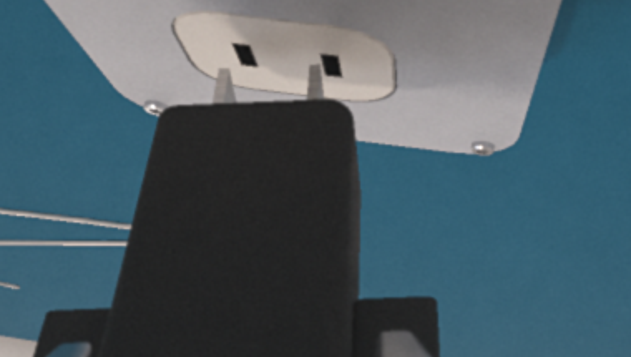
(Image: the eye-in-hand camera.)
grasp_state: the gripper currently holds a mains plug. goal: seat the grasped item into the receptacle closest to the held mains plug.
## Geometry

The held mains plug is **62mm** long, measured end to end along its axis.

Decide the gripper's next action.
Swing the mains plug's tail end 33° away from the viewer, pivoting on its tip. Turn it 3° clockwise, as seen from its tail end. Move the mains plug 1.6 mm to the right and 2.1 mm away from the viewer. Then push it straight in.

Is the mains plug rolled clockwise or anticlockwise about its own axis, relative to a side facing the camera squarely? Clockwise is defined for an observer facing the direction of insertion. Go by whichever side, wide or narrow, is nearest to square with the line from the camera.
anticlockwise
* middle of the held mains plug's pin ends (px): (272, 84)
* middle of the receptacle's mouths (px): (288, 60)
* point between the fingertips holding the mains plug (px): (245, 323)
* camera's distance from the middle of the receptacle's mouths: 14.1 cm
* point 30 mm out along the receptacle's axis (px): (257, 261)
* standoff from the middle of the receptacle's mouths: 4.8 mm
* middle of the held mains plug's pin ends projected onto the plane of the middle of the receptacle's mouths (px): (277, 52)
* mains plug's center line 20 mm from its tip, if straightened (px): (251, 219)
